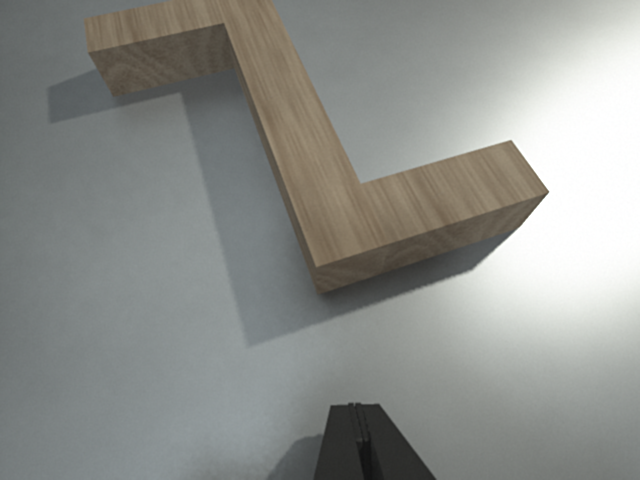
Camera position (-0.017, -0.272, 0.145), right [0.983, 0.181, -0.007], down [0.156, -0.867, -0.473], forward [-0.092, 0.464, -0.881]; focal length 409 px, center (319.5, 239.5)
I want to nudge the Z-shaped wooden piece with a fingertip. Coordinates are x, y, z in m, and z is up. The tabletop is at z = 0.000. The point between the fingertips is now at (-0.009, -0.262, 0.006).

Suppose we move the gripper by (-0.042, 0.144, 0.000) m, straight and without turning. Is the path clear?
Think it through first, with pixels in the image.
Path of the gripper's tip: (355, 428) to (309, 87)
Height above the table: 0.006 m to 0.006 m
After 0.040 m, a finger hits the Z-shaped wooden piece at (317, 282).
Answer: No.
